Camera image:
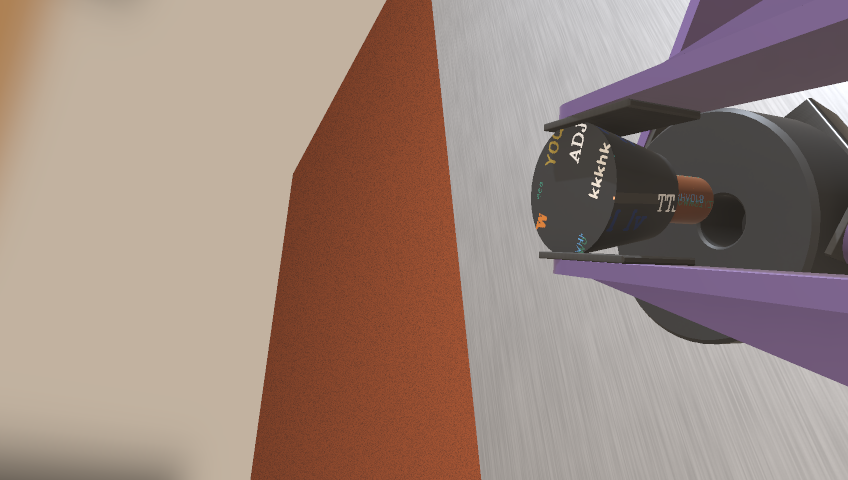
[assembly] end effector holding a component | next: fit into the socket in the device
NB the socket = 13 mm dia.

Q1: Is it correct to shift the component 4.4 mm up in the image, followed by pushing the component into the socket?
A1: Not yet. That move goes the wrong way. Move the component 4.4 mm down in the image. Then push it straight in.
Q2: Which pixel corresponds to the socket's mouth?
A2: (720, 221)
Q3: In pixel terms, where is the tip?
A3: (694, 200)
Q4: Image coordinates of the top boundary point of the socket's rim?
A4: (723, 195)
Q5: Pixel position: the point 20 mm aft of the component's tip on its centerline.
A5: (630, 195)
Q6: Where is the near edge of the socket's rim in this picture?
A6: (744, 223)
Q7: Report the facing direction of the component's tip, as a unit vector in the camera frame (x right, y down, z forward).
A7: [0.92, 0.04, 0.39]
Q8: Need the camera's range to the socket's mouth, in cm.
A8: 15.8 cm
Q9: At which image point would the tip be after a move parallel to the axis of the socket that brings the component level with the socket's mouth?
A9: (721, 203)
